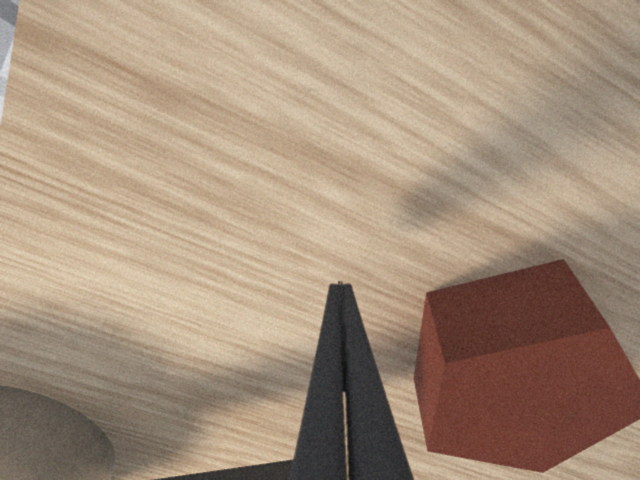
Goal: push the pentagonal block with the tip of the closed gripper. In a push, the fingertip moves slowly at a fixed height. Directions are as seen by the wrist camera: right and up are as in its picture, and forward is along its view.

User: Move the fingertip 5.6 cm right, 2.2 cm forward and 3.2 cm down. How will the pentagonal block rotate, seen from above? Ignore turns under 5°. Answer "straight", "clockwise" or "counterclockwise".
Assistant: straight
